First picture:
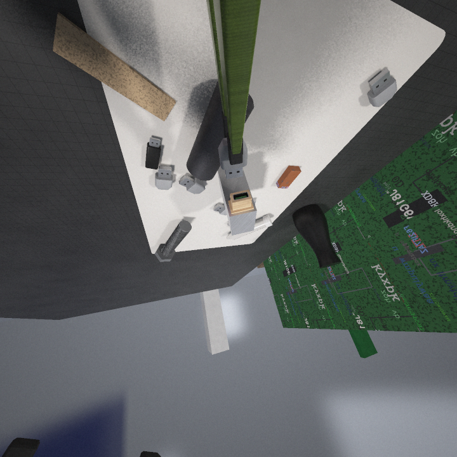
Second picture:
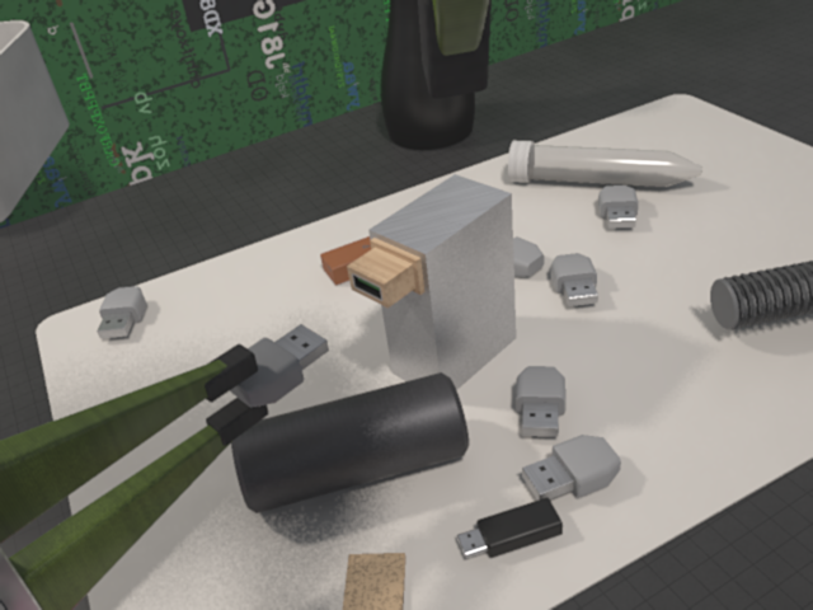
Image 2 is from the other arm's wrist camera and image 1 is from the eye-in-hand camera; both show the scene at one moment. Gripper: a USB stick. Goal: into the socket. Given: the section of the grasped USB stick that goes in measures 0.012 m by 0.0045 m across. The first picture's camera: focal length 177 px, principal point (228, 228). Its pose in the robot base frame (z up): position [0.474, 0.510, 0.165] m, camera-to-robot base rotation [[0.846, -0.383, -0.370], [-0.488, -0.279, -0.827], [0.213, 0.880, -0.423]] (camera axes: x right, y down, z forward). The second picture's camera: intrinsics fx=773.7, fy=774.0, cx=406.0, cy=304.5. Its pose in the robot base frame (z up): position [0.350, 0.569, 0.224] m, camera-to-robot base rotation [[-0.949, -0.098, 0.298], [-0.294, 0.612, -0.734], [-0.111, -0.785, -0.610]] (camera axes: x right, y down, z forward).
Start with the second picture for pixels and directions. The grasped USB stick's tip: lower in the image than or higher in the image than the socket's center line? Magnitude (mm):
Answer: 3.3 mm lower

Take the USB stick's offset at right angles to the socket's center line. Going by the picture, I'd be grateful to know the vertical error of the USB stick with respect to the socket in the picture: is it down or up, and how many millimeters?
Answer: Down, 3.3 mm

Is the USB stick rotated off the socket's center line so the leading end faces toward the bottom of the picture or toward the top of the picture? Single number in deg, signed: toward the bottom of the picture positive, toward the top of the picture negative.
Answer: 0

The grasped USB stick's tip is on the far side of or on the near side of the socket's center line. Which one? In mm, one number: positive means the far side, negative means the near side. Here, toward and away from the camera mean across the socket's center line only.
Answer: -3.4
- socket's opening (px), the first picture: (240, 196)
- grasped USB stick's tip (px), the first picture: (234, 175)
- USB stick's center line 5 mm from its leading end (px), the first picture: (233, 170)
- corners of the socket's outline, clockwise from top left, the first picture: (233, 195), (247, 192), (248, 196), (234, 199)
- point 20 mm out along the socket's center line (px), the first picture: (240, 180)
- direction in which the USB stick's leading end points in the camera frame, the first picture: [0.07, 0.42, 0.91]
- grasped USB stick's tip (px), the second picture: (315, 336)
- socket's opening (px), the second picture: (367, 287)
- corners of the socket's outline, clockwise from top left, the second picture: (352, 274), (379, 287), (381, 299), (355, 286)
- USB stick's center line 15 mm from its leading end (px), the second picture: (276, 364)
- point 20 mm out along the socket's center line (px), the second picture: (321, 319)
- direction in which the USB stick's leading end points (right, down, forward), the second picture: [0.68, -0.51, 0.53]
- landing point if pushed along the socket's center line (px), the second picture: (377, 292)
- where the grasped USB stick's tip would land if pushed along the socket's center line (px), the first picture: (235, 197)
